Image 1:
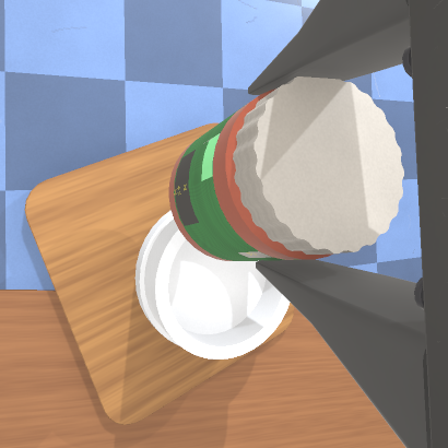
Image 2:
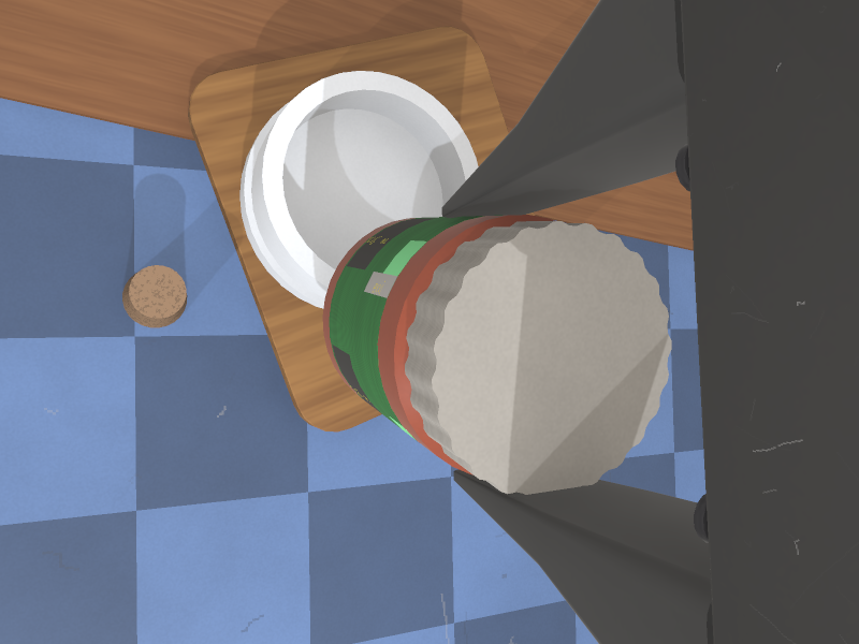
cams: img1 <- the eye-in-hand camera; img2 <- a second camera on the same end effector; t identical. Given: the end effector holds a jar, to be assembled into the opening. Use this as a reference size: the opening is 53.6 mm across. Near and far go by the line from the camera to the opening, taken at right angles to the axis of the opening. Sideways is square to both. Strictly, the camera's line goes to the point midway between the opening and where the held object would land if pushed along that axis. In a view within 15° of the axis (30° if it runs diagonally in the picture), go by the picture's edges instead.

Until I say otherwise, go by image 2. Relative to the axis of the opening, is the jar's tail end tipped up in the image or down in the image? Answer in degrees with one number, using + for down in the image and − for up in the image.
9

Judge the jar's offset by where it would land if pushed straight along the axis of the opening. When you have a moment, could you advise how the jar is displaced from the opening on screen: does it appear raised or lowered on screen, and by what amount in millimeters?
Lowered, 35.8 mm

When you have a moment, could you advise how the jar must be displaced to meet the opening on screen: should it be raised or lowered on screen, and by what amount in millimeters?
Raised, 35.8 mm

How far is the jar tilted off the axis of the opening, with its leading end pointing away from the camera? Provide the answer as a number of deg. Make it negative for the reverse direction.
4

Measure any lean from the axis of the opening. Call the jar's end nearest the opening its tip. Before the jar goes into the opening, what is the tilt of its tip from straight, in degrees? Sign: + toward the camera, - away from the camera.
-4°
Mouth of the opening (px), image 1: (229,281)
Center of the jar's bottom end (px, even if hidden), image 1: (229,195)
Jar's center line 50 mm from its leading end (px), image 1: (299,172)
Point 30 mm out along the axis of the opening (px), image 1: (264,297)
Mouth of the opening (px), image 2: (379,186)
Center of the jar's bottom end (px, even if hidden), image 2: (416,316)
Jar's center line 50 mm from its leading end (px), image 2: (511,347)
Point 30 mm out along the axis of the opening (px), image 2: (422,158)
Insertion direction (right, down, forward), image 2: [-0.40, 0.04, 0.92]
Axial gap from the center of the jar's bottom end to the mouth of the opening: 12.4 mm
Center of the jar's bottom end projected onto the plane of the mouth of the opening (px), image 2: (399,318)
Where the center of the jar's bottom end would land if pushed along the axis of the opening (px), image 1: (217,194)
